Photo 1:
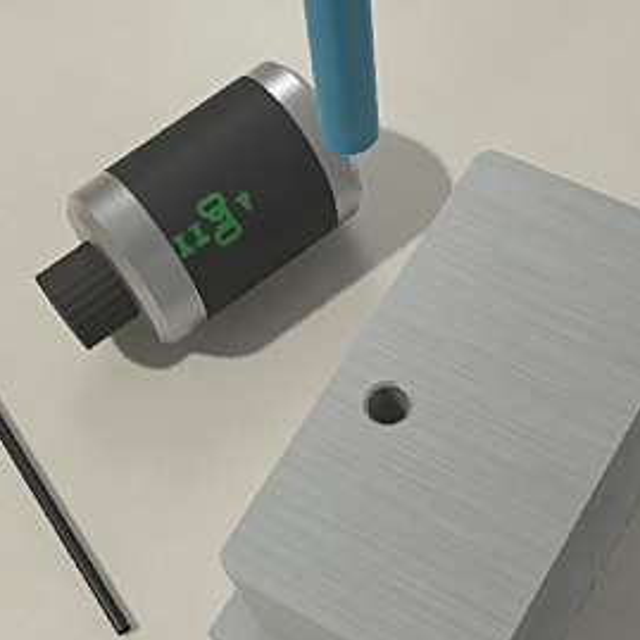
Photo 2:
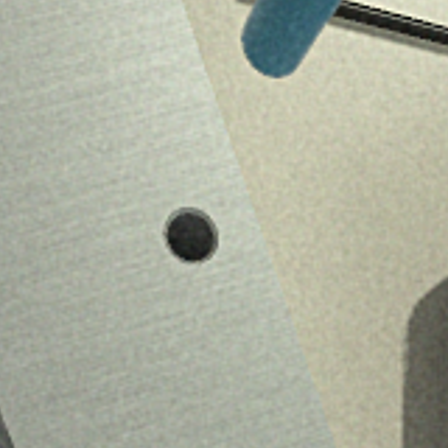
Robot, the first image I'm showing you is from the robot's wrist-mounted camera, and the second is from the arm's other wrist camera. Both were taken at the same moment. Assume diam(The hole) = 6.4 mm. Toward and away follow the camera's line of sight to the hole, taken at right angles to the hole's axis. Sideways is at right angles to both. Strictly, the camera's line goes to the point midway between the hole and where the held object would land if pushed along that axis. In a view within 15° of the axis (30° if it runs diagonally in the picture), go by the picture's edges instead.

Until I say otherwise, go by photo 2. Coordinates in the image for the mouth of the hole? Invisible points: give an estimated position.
(191, 236)
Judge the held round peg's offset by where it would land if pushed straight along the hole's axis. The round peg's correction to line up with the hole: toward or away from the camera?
Toward
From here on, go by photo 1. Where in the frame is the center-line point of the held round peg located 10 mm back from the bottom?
(341, 47)
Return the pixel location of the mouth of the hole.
(388, 403)
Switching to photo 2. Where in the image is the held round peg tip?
(273, 43)
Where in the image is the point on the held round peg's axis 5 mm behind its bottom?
(285, 20)
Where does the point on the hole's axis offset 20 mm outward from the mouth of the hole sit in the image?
(210, 189)
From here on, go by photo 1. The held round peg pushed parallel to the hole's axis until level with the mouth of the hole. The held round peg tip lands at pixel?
(382, 404)
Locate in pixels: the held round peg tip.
(350, 132)
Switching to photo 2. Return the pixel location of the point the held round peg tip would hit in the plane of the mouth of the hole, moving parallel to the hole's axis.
(194, 229)
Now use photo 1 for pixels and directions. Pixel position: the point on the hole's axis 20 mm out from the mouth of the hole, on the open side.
(380, 333)
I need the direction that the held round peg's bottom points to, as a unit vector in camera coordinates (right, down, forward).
[0.10, 0.37, 0.93]
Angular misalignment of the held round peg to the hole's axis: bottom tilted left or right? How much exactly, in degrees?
0.7 deg left
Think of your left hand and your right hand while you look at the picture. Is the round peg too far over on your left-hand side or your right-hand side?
It's too far over on the left-hand side.
